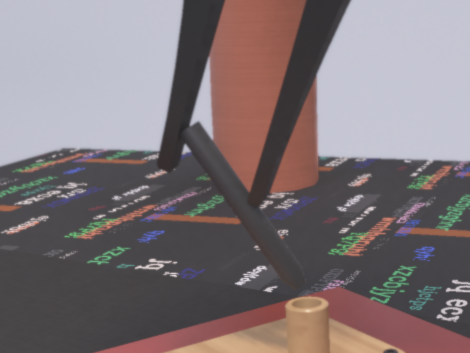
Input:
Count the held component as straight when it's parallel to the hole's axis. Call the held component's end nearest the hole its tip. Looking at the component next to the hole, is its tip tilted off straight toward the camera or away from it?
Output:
Its tip is tilted off toward the camera.
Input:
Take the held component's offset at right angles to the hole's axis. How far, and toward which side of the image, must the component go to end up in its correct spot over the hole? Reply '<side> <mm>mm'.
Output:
right 1.6mm
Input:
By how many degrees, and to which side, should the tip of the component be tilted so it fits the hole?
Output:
32° to the left
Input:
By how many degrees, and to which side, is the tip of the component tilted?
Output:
32° to the right
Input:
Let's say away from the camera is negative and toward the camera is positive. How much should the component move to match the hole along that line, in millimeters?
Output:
+9.1 mm
